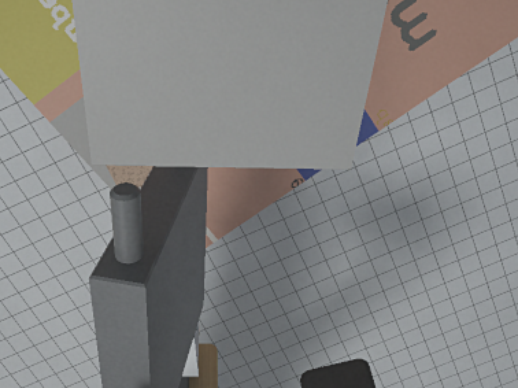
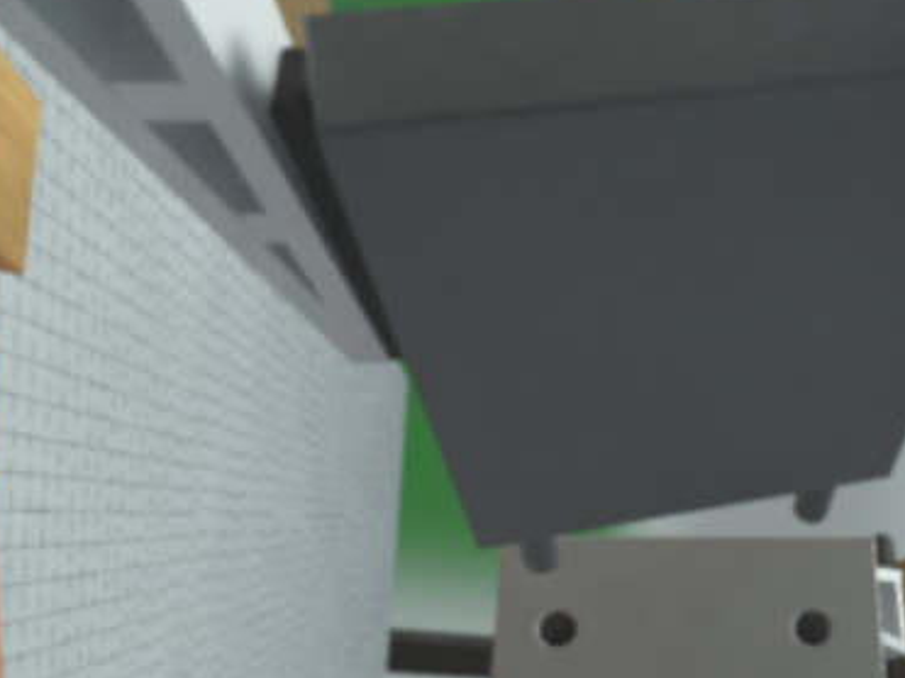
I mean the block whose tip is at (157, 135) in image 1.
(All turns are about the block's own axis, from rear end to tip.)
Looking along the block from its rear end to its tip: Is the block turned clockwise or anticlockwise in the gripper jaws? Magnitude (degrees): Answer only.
12.1 deg anticlockwise
